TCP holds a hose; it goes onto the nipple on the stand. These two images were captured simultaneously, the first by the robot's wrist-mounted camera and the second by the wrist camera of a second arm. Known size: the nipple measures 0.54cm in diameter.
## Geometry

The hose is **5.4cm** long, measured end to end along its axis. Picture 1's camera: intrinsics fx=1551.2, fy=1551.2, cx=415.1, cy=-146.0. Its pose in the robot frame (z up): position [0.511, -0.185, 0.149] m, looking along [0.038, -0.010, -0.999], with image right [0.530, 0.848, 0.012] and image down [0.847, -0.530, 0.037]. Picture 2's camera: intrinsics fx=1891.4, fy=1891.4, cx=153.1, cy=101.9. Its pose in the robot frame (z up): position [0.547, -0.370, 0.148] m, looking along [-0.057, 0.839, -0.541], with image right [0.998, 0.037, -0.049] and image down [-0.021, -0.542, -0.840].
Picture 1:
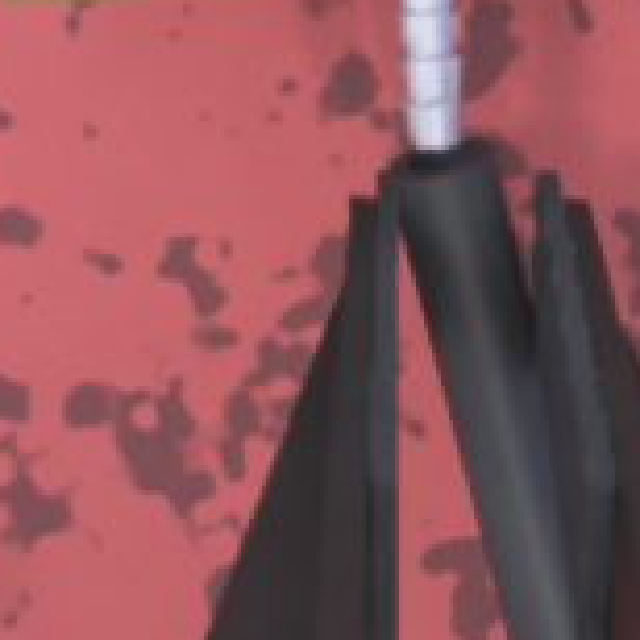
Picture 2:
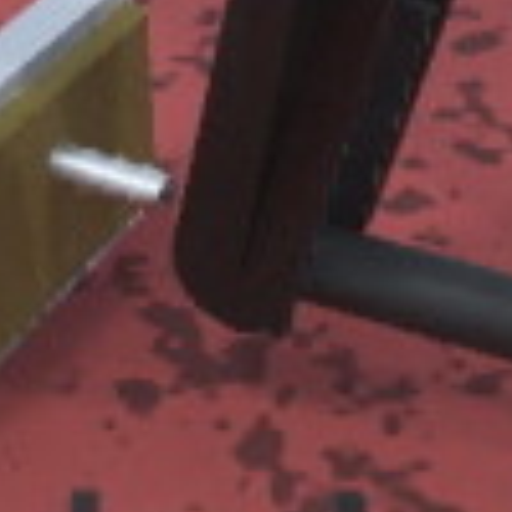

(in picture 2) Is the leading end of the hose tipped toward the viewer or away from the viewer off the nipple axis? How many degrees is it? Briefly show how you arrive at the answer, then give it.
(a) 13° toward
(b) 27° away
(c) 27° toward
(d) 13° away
If it were straight, the hose would be seen about 65° from end-on
It's seen about 78° from end-on
Its rear end leans 78 - 65 = 13° away from the viewer, so its leading end points toward the viewer
=> a
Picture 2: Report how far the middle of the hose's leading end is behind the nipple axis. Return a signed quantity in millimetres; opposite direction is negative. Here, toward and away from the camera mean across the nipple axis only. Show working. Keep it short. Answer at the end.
Picture 2: leading end at [184, 224], nipple at [166, 195]
Picture 1: leading end at [438, 157], nipple at [436, 142]
Let g be the gap along the axis, d the offset away from picture 2's camera, and s the offset downward in picture 2
s ≈ 2.6 mm
In picture 2 it looks 2.9 mm out along the axis: 0.9 g + 0.43 d = 2.9
In picture 1 it looks 0.1 mm across the axis (right is positive): 0.75 d - 0.66 s = 0.1
Solving: g = 2.1 mm, d = 2.4 mm
=> 2.4
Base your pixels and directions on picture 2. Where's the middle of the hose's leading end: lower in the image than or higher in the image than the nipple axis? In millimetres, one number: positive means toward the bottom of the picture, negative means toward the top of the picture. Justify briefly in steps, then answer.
Leading end at [184, 224], nipple at [166, 195]
Gap along the axis ≈ 2.1 mm
Pushed straight on, it lands at [168, 219]
Its miss has a component of 22.8 px toward the bottom of the picture
Scale that way ≈ 8.82 px/mm
Offset = 22.8 / 8.82 = 2.6 mm
=> 2.6
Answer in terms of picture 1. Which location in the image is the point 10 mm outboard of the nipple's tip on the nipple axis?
[443, 263]
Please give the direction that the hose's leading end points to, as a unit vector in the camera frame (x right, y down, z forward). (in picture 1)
[-0.24, -0.96, -0.16]
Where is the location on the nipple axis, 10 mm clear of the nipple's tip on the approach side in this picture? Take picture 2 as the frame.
[244, 219]
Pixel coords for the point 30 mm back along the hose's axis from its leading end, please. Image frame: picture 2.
[441, 297]
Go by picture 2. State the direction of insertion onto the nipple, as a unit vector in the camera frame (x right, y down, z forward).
[-0.86, -0.24, 0.45]
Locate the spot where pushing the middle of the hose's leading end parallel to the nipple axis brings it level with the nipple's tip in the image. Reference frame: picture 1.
[437, 132]
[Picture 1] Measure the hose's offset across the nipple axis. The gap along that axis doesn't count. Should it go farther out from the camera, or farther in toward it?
Farther in toward the camera, 3.5 mm.
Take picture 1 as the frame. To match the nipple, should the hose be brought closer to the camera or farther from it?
Closer
